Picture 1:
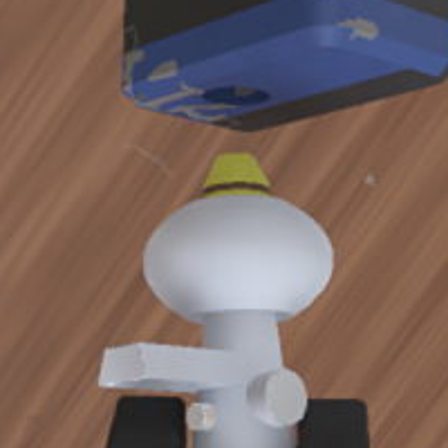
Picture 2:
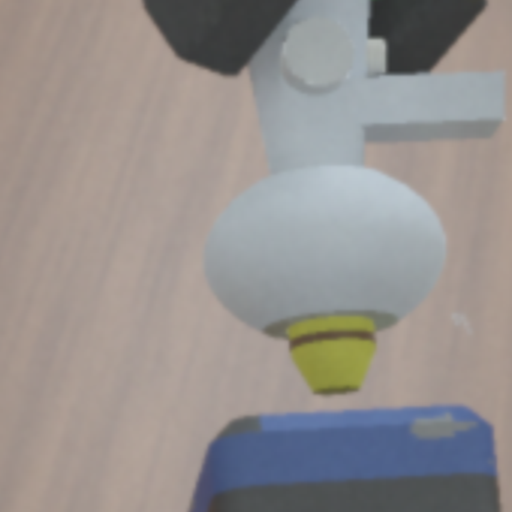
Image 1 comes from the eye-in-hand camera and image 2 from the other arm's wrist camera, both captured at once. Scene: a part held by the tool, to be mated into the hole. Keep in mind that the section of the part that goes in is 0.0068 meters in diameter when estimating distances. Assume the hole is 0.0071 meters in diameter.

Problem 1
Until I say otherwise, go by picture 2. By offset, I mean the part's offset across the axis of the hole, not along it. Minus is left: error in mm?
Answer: -1.1 mm

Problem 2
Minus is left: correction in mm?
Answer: 1.1 mm

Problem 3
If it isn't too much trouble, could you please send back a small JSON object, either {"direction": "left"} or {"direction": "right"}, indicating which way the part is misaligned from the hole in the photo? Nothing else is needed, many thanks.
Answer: {"direction": "left"}

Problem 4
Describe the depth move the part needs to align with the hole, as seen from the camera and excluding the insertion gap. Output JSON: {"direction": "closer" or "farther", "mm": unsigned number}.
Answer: {"direction": "closer", "mm": 0.8}

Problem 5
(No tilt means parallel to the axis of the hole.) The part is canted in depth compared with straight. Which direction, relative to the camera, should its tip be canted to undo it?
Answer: Toward the camera

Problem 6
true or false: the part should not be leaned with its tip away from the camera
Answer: true

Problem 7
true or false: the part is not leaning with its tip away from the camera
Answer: false
